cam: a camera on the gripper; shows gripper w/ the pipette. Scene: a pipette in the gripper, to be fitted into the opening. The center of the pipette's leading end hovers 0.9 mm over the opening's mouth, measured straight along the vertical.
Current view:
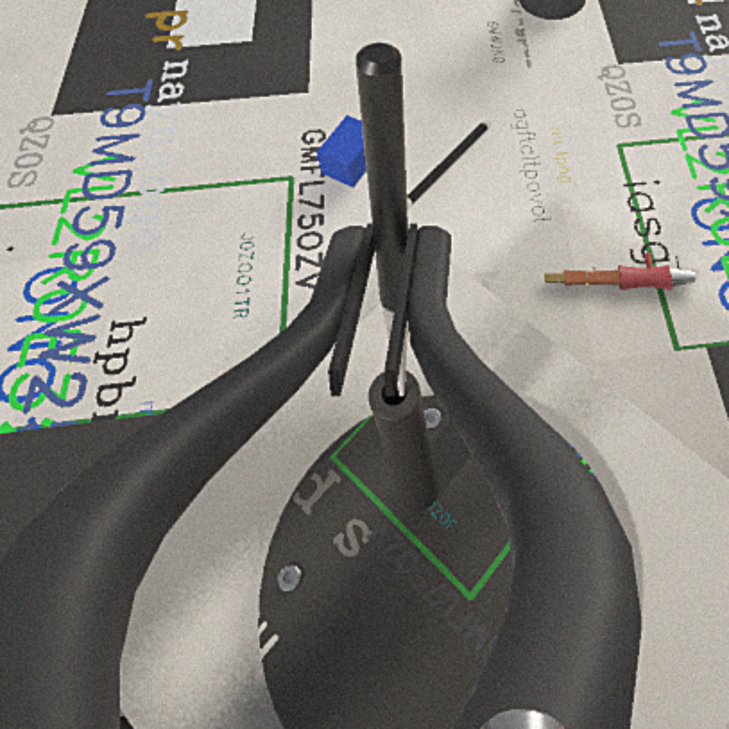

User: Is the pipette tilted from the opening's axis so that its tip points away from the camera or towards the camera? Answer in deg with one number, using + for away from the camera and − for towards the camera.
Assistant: +1

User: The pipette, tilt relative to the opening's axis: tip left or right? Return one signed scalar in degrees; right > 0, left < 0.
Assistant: -3

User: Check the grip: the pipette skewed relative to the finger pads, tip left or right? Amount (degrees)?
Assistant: Left, 4 deg

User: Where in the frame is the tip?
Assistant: (402, 393)

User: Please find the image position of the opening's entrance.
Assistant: (394, 393)

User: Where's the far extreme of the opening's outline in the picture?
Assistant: (391, 380)

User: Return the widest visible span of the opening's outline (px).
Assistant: 27 px

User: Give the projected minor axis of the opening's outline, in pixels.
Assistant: 25 px

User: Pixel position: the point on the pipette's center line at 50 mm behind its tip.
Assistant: (394, 279)

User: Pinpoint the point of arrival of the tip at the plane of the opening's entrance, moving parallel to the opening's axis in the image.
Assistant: (402, 395)
